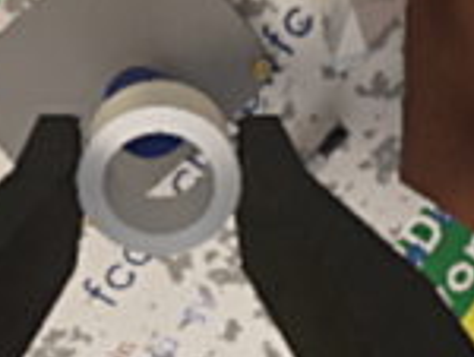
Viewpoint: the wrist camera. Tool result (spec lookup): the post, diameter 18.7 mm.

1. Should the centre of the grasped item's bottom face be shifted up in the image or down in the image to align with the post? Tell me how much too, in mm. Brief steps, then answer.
Leading end at (159, 150), post at (150, 120)
Gap along the axis ≈ 13.4 mm
Pushed straight on, it lands at (151, 136)
Its miss has a component of 15.8 px down in the image
Scale that way ≈ 4.19 px/mm
Offset = 15.8 / 4.19 = 3.8 mm
Answer: up, 3.8 mm

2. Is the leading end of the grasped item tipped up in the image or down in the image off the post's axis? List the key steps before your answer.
Leading end at (159, 150)
10 mm back along its center line: (159, 167)
If it were straight, that would be at (165, 162)
The difference has a component of 4.9 px down in the image
At about 4.73 px/mm, that's 4.9 / 4.73 = 1.0 mm
Its back end leans asin(1.0 / 10) = 6° that way, so its leading end points up in the image
Answer: up

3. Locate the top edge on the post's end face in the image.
(150, 80)

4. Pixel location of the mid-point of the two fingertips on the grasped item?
(159, 164)

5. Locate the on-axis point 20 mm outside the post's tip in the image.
(163, 140)
